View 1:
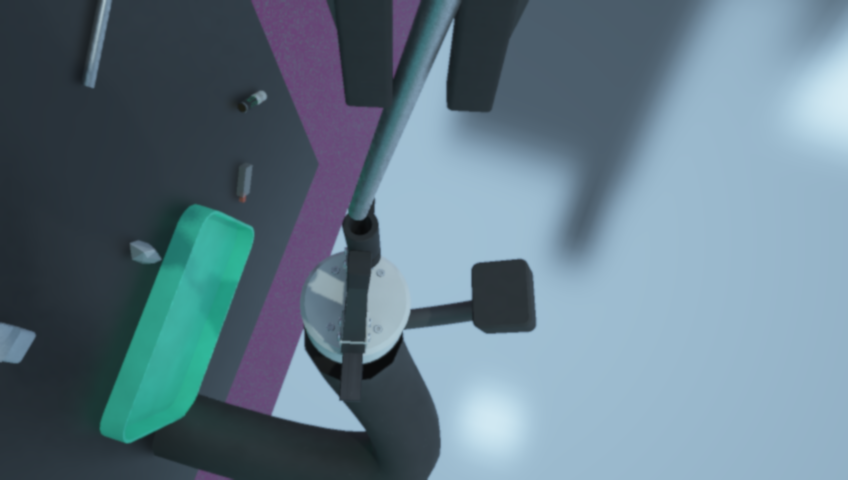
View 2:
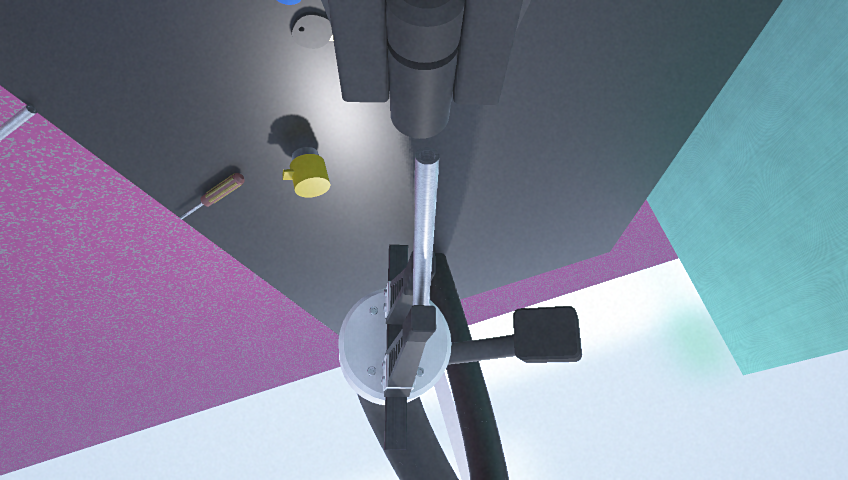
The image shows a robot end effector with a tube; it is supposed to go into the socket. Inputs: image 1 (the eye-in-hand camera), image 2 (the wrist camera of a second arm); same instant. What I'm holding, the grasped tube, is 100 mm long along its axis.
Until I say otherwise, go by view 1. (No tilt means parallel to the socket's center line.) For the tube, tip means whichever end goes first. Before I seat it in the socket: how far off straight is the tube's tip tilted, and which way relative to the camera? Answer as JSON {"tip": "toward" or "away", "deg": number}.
{"tip": "away", "deg": 3}
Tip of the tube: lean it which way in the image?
Right
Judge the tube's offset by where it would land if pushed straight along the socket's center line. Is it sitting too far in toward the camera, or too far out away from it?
Too far in toward the camera
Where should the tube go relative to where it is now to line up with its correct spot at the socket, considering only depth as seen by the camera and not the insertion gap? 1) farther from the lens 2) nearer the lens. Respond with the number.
1
